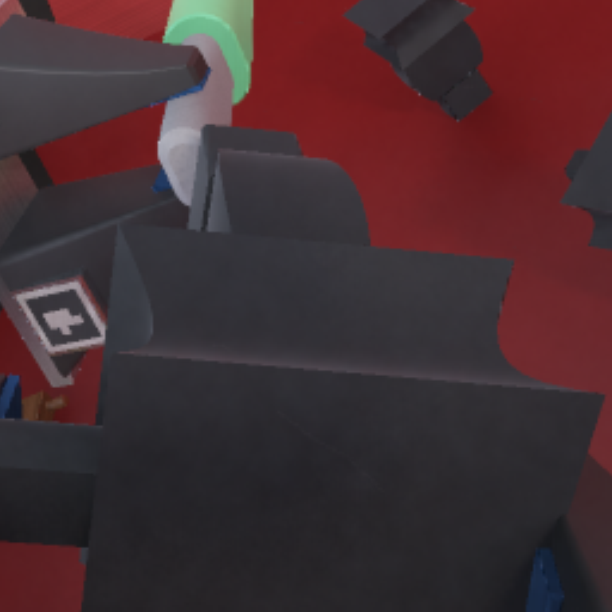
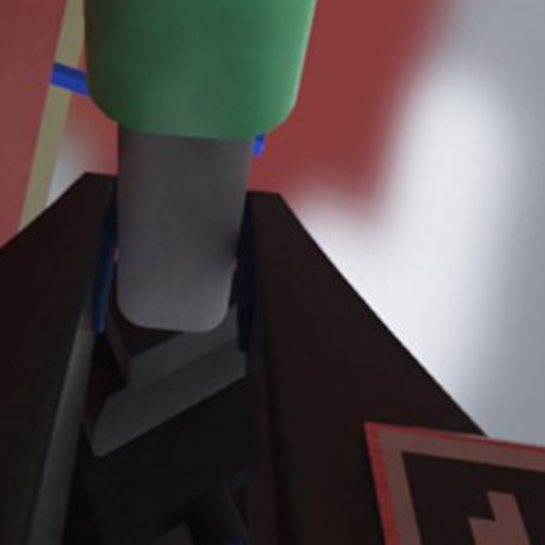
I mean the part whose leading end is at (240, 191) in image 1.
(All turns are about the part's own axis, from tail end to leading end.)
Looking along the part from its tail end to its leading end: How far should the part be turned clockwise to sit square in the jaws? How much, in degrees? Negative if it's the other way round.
-6
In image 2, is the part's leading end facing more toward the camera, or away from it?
Toward
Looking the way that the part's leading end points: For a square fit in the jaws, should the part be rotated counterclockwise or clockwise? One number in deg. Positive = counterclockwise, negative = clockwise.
+6
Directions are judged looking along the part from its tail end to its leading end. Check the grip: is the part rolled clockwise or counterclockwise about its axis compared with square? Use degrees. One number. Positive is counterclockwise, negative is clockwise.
-6
